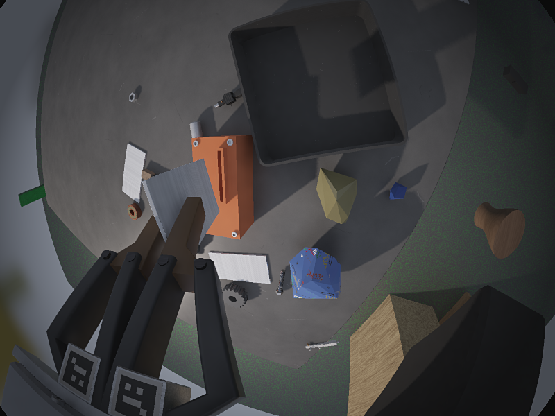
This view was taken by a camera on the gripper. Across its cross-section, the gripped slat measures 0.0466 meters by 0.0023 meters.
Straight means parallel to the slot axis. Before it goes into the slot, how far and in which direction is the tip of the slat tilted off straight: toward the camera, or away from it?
15° away from the camera
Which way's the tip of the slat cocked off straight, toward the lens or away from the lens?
Away
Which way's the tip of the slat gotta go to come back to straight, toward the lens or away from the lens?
Toward
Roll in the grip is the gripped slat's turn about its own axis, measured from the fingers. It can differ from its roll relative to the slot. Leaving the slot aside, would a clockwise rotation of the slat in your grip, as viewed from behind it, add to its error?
No
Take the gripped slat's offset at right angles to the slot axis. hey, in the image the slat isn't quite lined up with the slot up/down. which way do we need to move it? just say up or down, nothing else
up
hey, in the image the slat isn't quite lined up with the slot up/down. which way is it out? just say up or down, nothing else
down
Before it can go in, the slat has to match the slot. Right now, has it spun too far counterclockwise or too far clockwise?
counterclockwise
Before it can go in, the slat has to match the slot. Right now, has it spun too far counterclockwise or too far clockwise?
counterclockwise
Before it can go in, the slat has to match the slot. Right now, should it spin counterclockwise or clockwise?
clockwise
